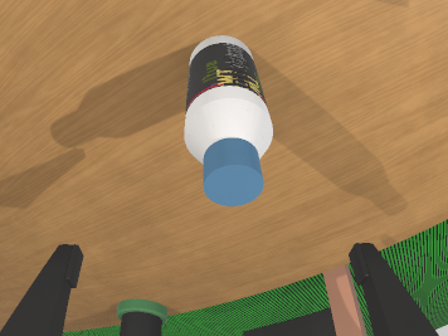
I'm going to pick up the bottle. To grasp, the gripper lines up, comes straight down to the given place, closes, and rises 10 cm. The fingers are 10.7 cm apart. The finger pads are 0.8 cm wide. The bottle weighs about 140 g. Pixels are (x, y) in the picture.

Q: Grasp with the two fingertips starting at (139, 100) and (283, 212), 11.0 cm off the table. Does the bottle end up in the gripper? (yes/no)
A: yes
